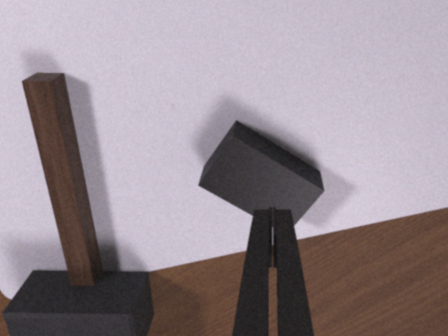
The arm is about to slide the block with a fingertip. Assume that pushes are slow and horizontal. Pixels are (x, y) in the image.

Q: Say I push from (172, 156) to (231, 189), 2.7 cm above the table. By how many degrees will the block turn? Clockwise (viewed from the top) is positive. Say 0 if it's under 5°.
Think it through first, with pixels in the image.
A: In the image, it goes mostly right.
The center of mass is at (261, 178). Projected to the push's height, it's at (261, 185).
The push's line passes below the center of mass.
Pushing right, below the center of mass, turns it counterclockwise.
Answer: -18
